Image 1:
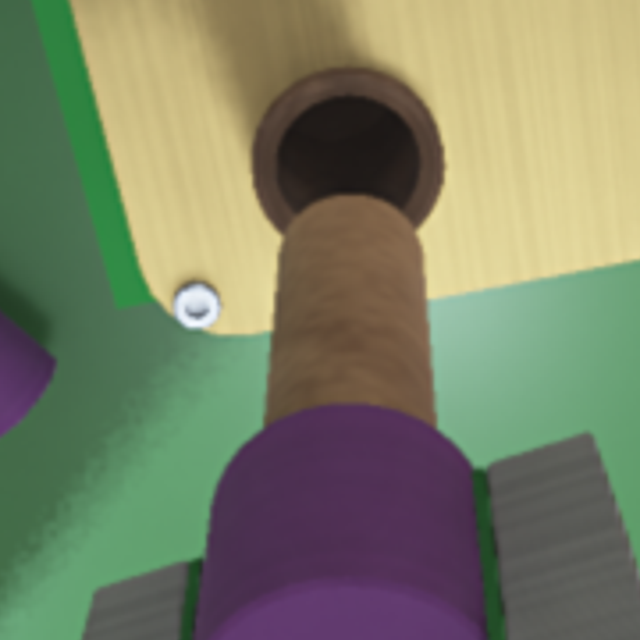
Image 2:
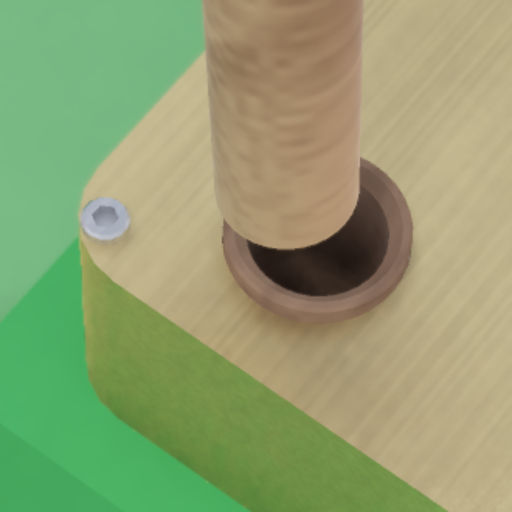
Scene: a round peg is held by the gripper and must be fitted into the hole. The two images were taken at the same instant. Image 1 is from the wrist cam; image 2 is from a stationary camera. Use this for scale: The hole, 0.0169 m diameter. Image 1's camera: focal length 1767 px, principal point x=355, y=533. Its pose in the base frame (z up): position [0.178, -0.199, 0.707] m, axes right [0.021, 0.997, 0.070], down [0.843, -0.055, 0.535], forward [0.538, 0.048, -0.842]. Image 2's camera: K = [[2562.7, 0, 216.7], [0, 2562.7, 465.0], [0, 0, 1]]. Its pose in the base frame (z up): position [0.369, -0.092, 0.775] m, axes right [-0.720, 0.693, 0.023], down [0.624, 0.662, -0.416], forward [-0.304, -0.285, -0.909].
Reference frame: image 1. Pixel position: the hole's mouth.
x=349, y=171

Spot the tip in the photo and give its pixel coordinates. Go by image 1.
x=351, y=264

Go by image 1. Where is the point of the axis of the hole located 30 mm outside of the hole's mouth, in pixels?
x=369, y=279

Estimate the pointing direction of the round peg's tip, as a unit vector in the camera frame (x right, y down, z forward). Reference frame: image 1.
[0.00, -0.55, 0.84]

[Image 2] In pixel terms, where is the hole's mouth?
x=318, y=226

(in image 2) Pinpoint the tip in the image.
x=286, y=187

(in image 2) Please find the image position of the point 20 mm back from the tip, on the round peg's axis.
x=284, y=82

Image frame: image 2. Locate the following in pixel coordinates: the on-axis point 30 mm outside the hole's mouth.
x=335, y=85

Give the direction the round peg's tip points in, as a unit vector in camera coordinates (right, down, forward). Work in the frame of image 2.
[0.04, 0.45, 0.89]

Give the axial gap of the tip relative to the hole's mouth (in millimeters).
14

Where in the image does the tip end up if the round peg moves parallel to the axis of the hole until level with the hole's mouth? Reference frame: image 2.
x=281, y=249

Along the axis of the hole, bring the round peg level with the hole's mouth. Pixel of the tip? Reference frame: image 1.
x=342, y=214

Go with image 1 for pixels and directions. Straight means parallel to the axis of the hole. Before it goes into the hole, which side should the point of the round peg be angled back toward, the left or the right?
It should be angled back toward the left.

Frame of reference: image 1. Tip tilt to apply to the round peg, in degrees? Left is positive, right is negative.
+4°

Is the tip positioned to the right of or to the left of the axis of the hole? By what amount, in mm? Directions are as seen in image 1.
2 mm left

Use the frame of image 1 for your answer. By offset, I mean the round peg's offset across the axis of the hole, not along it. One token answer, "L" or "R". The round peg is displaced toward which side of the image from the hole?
L

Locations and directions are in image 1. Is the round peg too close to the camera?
No.

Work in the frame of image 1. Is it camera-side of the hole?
No.

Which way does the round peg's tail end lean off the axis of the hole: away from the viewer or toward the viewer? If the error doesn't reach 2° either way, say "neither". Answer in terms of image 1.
neither

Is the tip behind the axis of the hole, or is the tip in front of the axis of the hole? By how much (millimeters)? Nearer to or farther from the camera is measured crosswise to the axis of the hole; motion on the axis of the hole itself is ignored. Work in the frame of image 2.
4 mm in front

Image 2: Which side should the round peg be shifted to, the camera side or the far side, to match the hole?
The far side, 4 mm.
